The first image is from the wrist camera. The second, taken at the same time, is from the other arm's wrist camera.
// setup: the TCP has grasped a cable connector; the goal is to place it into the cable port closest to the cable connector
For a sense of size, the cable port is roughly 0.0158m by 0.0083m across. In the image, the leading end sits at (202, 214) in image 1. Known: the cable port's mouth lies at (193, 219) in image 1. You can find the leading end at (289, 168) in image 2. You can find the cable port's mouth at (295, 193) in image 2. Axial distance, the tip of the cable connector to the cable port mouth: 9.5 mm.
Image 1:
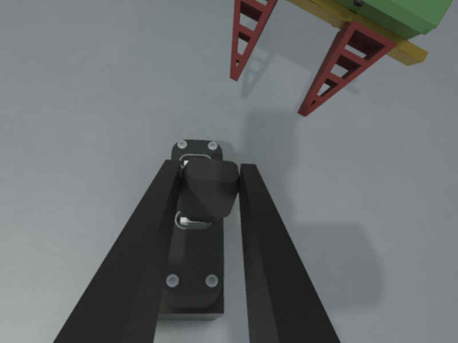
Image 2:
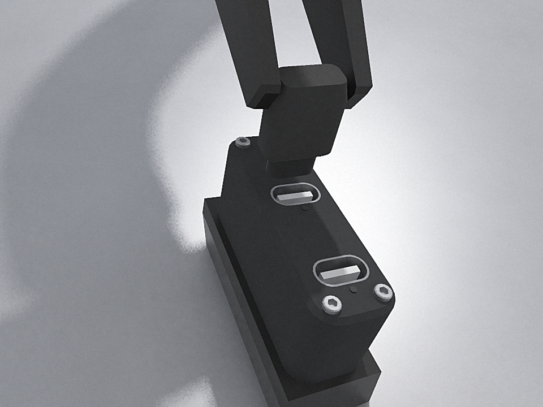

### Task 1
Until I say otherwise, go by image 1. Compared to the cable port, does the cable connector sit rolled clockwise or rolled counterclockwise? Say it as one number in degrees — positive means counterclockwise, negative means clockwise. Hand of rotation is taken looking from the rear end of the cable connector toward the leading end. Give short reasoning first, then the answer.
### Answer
Across its leading end, its midline runs from (185, 213) to (219, 216)
Matched to the cable port, that would run from (185, 213) to (219, 215)
So it's rolled about 2° clockwise
=> -2
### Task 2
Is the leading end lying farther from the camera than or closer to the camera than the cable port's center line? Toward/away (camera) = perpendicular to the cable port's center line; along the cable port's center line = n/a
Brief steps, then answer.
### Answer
Image 1: leading end at (202, 214), cable port at (193, 219)
Image 2: leading end at (289, 168), cable port at (295, 193)
Let g be the gap along the axis, d the offset away from image 1's camera, and s the offset to the right in image 1
s ≈ 3.9 mm
In image 1 it looks 2.0 mm out along the axis: 0.39 g + 0.92 d - 0.03 s = 2.0
In image 2 it looks 6.8 mm out along the axis: 0.77 g - 0.53 d - 0.36 s = 6.8
Solving: g = 9.5 mm, d = -1.7 mm
=> closer
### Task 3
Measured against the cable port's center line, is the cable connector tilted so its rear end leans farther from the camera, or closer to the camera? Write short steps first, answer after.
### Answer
Leading end at (202, 214)
30 mm back along its center line: (211, 175)
If it were straight, that would be at (205, 180)
The difference has a component of 5.0 px farther from the camera
At about 2.39 px/mm, that's 5.0 / 2.39 = 2.1 mm
Its rear end leans asin(2.1 / 30) = 4° that way, so its leading end points closer to the camera
=> farther
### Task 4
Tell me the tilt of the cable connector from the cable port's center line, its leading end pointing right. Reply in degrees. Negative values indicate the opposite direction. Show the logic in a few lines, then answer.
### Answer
Leading end at (202, 214)
30 mm back along its center line: (211, 175)
If it were straight, that would be at (205, 180)
The difference has a component of 6.1 px right
At about 2.79 px/mm, that's 6.1 / 2.79 = 2.2 mm
Its rear end leans asin(2.2 / 30) = 4° that way, so its leading end points left
=> -4
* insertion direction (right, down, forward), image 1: [-0.11, 0.53, 0.84]
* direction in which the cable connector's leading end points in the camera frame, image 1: [-0.18, 0.58, 0.79]
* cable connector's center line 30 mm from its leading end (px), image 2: (309, 87)
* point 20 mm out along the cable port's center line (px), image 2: (310, 144)
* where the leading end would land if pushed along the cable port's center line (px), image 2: (283, 191)
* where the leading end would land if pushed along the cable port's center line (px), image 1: (201, 223)
